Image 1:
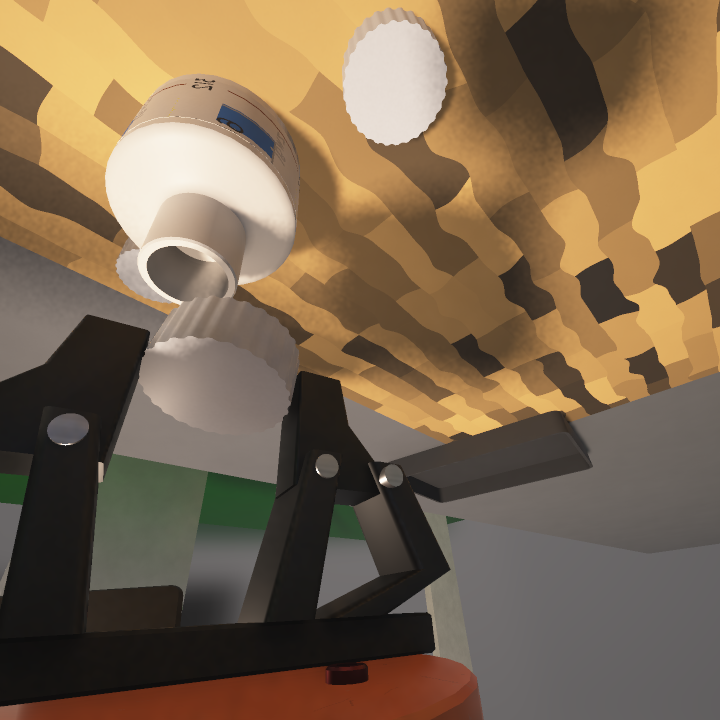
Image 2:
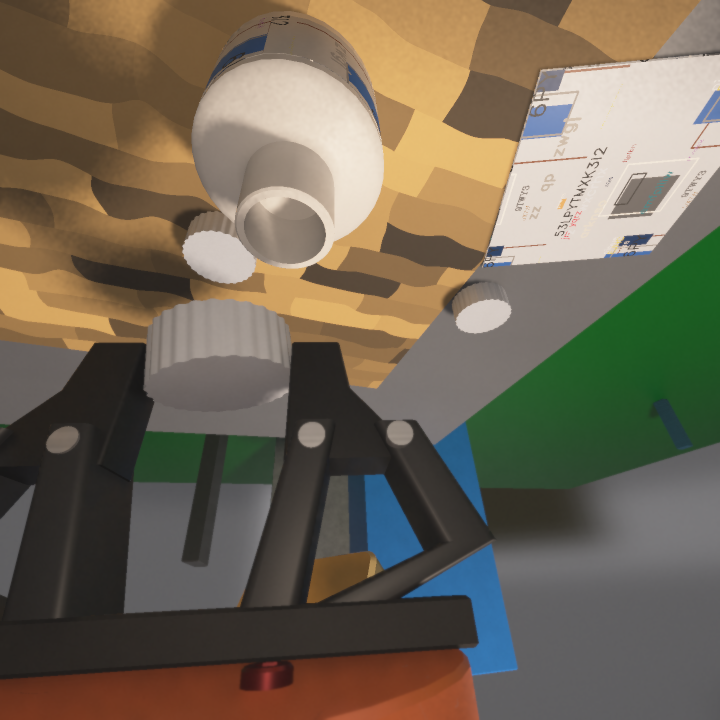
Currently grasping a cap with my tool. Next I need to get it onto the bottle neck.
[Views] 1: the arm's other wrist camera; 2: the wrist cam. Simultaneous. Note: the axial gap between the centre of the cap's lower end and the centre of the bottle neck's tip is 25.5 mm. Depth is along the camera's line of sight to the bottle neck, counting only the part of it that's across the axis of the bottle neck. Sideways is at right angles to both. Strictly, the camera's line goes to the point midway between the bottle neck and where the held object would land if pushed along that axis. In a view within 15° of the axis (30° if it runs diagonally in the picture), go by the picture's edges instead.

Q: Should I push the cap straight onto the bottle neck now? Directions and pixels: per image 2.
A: No. Swing the cap's rear end 11° left and 4° towards the camera, pivoting on its leading end. Move the cap 10.1 mm right and 11.4 mm towards the camera. Then push it straight on.
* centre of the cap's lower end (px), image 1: (233, 351)
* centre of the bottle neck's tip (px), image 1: (189, 277)
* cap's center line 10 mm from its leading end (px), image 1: (219, 385)
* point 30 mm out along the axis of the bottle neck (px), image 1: (158, 372)
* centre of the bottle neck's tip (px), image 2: (285, 233)
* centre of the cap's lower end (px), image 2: (223, 337)
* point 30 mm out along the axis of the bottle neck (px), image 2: (275, 332)
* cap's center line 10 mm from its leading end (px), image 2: (225, 378)
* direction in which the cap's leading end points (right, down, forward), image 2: [-0.20, -0.89, 0.42]
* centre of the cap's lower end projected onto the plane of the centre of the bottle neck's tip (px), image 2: (239, 258)
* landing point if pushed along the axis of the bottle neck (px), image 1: (247, 273)
